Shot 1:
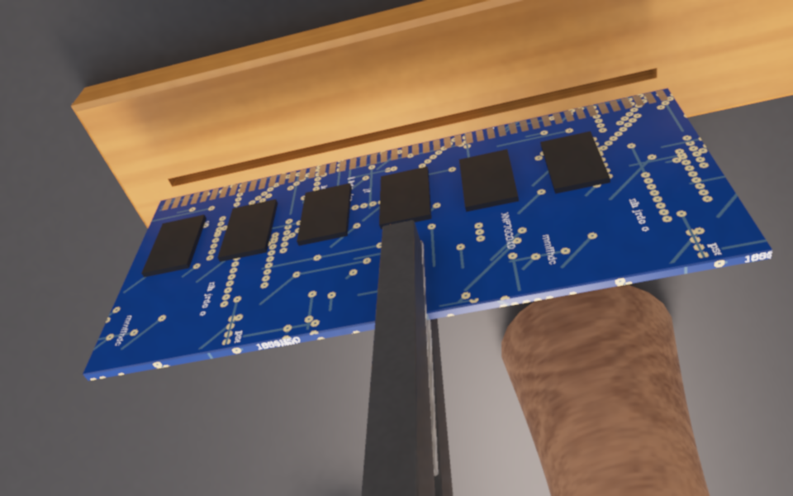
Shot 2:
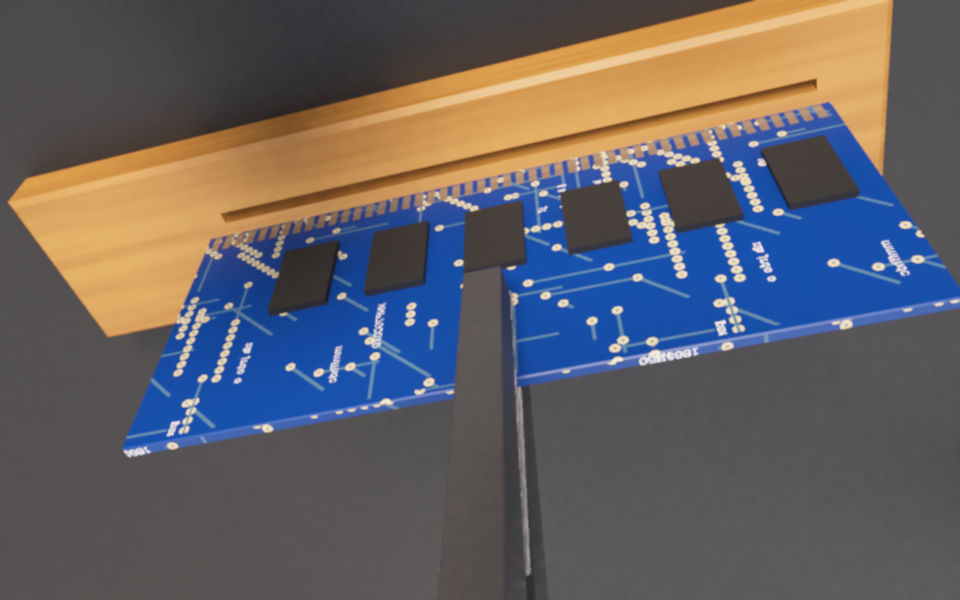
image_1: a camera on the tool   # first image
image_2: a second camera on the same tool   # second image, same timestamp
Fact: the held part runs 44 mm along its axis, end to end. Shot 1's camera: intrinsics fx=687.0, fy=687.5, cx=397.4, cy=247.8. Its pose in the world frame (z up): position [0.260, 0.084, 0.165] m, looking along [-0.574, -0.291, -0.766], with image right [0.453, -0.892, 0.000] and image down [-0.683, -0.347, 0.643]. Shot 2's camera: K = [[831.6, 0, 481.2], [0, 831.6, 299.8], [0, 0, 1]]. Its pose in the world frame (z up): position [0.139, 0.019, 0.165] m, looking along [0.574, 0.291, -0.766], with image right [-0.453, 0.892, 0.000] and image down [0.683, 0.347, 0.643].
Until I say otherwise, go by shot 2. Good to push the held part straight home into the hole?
Yes. It's lined up and straight, so slide it straight in.
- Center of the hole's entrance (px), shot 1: (399, 131)
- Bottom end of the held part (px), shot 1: (399, 150)
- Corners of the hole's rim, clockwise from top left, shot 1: (176, 176), (645, 70), (645, 80), (181, 184)
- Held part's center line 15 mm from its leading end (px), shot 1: (399, 197)
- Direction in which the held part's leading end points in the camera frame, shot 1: [0.00, -0.64, 0.77]
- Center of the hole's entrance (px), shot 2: (502, 155)
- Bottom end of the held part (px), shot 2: (502, 178)
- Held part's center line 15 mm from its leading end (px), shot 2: (504, 234)
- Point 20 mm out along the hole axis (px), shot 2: (505, 226)
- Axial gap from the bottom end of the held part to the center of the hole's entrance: 7.0 mm
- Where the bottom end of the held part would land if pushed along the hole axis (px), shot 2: (501, 154)
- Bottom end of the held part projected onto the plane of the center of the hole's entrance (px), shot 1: (399, 131)
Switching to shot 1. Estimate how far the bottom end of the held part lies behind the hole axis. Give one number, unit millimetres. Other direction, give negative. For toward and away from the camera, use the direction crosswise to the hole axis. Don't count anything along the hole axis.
+0.1
